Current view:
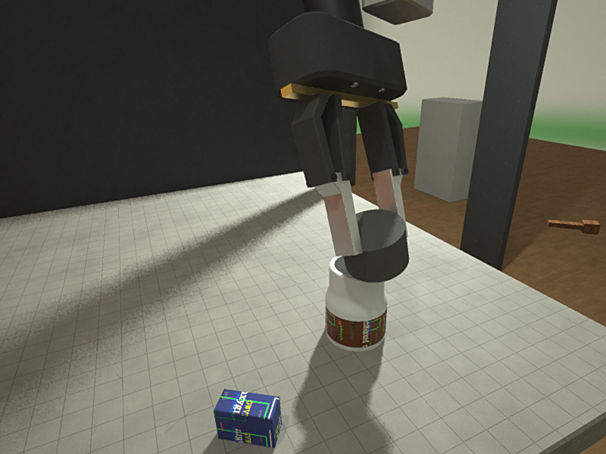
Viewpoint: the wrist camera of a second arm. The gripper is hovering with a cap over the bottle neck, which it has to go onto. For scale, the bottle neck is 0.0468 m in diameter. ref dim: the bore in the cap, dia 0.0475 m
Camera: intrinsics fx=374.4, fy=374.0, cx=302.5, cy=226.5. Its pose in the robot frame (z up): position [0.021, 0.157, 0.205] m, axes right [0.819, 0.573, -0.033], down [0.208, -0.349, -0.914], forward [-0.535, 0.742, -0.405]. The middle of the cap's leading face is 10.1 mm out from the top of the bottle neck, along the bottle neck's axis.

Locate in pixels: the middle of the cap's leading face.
(376, 260)

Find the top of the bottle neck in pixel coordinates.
(357, 264)

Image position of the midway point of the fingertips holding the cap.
(374, 246)

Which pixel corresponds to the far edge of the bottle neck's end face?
(358, 252)

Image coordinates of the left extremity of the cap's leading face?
(345, 262)

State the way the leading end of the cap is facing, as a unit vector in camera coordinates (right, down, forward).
[0.25, 0.79, 0.57]

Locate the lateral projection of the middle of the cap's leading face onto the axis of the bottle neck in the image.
(357, 253)

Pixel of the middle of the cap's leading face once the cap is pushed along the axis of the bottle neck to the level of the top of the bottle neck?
(376, 270)

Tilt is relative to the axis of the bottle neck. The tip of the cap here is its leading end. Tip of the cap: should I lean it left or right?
Left.

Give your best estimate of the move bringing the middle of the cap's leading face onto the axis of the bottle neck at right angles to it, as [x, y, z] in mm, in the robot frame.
[-17.9, 1.3, 0.0]

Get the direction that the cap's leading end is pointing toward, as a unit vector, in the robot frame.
[0.07, 0.29, -0.95]

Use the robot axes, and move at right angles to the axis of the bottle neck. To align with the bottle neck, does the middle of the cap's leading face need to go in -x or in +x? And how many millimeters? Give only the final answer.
-x, 17.9 mm

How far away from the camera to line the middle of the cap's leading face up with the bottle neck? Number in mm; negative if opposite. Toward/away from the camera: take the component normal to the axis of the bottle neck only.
8.7

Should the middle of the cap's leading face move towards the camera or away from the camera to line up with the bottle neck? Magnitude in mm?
Away, 8.7 mm

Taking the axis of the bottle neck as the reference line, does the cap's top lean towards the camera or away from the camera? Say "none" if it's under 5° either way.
Towards

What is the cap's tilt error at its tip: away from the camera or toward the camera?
The tip is off by 14° away from the camera.
